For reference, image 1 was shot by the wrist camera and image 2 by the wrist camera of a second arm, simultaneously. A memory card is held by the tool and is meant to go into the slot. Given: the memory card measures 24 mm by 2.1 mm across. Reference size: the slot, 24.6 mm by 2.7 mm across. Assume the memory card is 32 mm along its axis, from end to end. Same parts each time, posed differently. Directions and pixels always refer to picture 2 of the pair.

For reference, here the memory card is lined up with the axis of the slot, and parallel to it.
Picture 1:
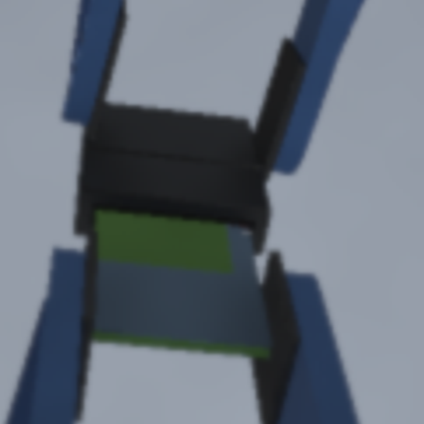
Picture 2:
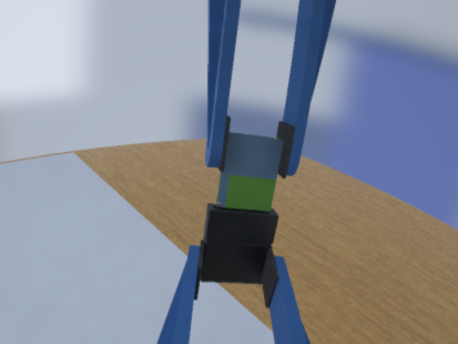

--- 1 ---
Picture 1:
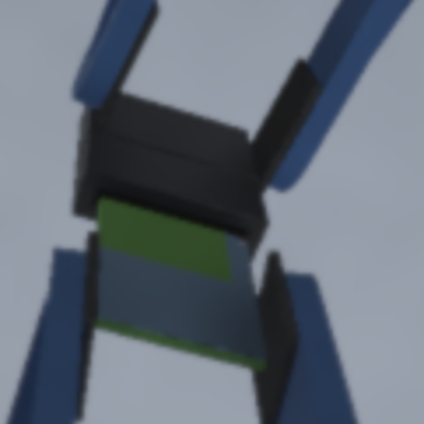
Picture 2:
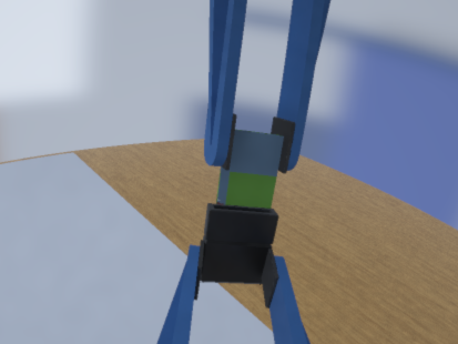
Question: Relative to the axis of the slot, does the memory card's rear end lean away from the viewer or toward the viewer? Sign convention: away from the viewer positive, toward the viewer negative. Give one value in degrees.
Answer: 0
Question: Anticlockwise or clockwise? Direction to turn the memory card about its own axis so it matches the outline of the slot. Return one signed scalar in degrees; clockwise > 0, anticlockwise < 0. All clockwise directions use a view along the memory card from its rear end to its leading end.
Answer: 0
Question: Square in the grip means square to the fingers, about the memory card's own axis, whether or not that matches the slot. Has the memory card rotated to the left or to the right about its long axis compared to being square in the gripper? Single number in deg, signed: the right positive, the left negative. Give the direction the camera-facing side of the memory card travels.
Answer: -11
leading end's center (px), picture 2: [243, 205]
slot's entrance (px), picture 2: [243, 208]
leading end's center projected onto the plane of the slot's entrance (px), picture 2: [243, 209]

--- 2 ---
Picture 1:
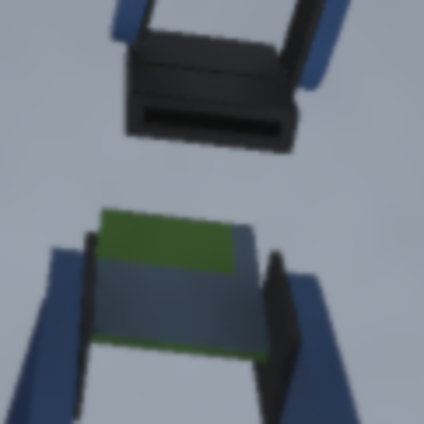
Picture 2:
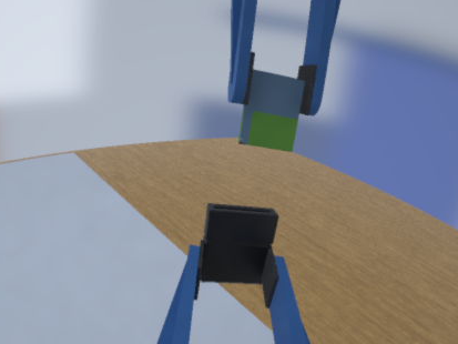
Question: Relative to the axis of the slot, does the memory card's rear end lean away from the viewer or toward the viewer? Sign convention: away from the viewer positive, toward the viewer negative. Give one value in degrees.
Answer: 2
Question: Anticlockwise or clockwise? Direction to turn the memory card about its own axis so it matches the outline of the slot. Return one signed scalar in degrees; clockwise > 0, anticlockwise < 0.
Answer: 0
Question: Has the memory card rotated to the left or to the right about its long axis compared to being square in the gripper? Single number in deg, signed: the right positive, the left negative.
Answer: 0
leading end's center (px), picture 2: [265, 147]
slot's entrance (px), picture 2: [243, 208]
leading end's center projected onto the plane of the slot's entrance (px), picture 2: [255, 205]
